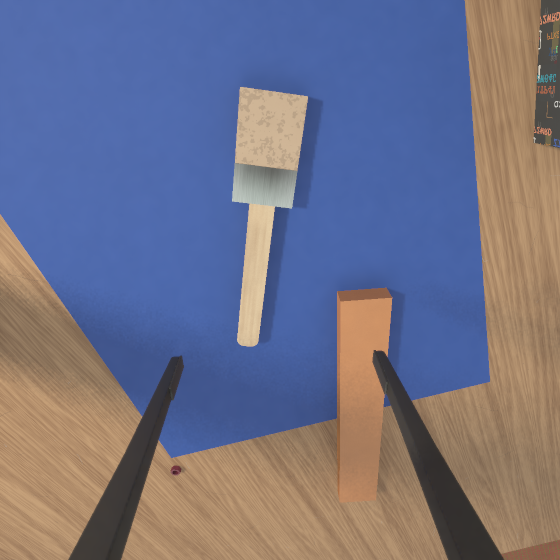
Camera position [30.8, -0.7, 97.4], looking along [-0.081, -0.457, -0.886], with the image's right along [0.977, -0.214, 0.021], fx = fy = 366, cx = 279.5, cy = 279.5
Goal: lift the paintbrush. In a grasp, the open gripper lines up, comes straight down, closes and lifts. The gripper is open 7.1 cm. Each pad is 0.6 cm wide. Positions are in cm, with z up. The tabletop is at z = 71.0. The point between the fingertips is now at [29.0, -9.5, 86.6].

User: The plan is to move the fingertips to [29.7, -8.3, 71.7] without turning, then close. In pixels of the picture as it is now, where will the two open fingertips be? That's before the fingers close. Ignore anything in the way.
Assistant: [231, 209] and [330, 207]

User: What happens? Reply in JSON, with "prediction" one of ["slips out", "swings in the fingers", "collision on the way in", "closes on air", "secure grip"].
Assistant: {"prediction": "secure grip"}

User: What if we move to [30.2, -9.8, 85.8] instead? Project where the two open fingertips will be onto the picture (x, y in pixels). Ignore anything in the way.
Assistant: [219, 348] and [398, 343]

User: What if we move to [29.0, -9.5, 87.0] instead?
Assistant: [180, 368] and [375, 362]

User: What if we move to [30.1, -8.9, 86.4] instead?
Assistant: [207, 339] and [398, 334]

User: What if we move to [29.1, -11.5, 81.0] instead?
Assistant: [219, 320] and [351, 316]
